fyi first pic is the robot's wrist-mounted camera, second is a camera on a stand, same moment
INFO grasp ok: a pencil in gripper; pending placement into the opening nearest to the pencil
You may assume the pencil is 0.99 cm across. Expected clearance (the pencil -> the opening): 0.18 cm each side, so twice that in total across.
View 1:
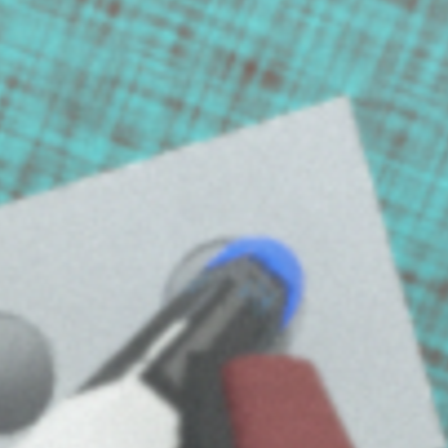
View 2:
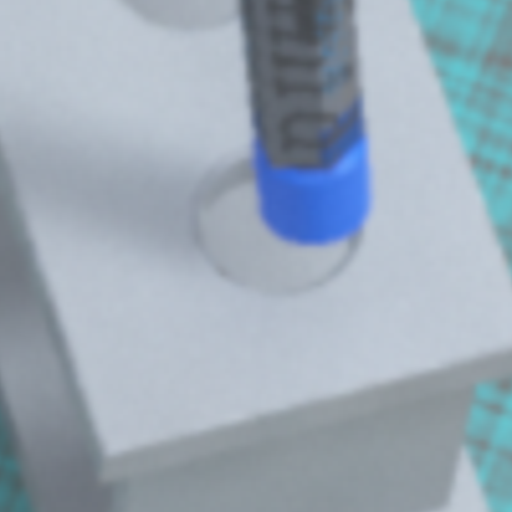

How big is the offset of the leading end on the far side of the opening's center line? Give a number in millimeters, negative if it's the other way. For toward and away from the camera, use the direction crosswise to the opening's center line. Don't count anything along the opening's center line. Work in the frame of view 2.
-1.8
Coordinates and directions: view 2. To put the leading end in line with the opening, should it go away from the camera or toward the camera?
away
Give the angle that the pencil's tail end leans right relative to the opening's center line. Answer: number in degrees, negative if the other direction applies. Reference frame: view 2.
-9.6
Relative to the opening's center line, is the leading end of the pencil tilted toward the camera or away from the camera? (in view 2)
toward
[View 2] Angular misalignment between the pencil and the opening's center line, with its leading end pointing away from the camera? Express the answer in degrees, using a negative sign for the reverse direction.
-10.2
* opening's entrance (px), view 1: (231, 308)
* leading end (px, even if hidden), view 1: (257, 282)
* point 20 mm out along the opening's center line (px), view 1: (244, 316)
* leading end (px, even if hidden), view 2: (316, 209)
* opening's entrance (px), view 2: (277, 217)
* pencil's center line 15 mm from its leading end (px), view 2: (305, 95)
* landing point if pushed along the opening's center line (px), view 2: (310, 240)
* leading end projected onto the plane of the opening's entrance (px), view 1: (253, 281)
